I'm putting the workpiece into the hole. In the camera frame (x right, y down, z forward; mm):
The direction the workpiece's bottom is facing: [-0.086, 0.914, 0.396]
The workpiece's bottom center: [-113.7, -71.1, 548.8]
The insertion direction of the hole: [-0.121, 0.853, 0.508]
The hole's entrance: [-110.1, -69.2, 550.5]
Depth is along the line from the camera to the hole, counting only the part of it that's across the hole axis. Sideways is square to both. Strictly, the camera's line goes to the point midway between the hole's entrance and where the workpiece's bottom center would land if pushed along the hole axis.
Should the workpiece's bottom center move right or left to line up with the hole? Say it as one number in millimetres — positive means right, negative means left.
4
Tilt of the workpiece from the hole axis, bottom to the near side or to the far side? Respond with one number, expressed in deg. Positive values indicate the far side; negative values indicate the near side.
-7.6
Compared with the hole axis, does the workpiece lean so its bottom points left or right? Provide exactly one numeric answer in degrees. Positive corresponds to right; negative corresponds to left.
0.7
